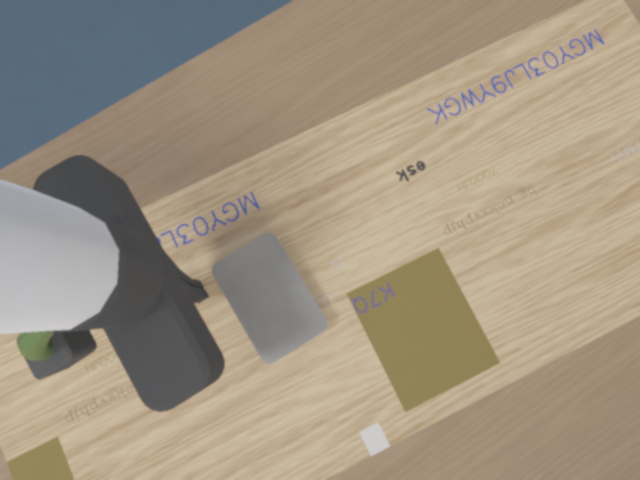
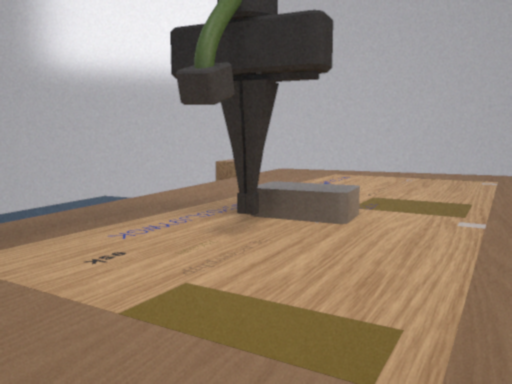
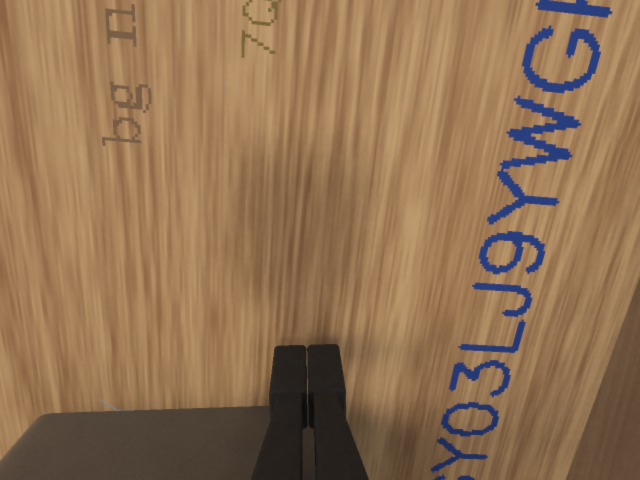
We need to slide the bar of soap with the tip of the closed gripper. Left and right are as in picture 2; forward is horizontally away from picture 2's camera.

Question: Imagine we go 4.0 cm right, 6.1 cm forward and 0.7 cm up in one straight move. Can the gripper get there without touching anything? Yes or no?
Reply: No
